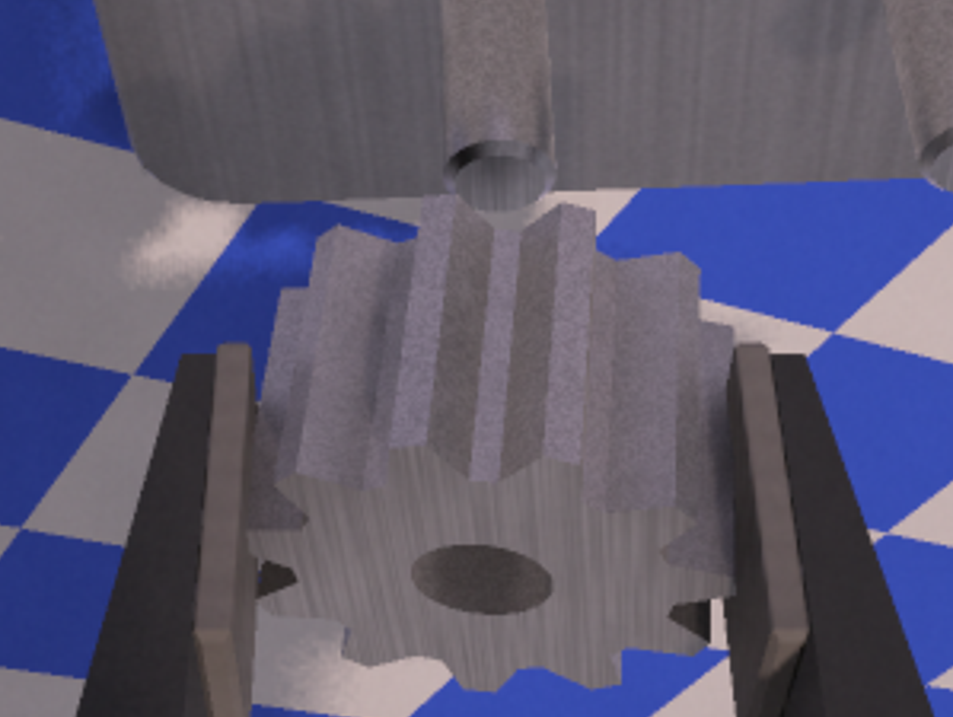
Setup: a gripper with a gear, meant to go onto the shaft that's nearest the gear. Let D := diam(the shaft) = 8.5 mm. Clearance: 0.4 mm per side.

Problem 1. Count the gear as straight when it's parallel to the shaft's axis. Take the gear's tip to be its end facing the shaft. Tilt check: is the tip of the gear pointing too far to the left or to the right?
right

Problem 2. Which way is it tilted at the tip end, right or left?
right

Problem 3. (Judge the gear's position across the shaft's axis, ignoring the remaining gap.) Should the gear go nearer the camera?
Yes

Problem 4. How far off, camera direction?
1 mm too far from the camera.
